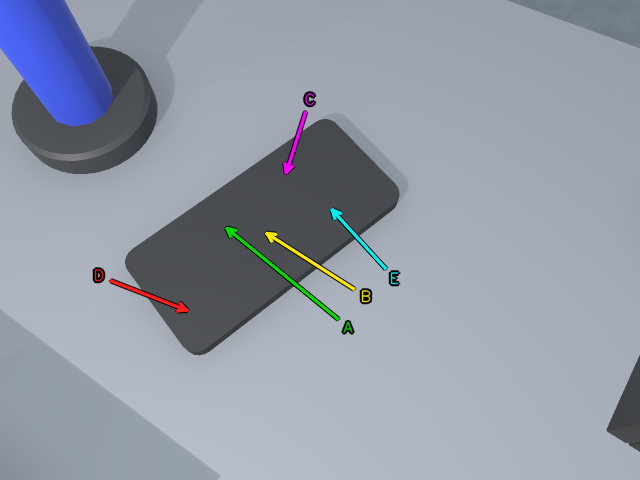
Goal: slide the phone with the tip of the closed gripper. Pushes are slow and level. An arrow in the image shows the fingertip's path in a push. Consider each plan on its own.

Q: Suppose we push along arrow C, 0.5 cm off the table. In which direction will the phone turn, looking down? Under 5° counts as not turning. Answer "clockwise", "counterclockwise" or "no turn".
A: clockwise

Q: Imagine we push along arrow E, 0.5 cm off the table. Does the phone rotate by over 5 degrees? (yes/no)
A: yes

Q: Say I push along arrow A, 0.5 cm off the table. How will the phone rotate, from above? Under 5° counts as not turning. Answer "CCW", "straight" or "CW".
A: CW
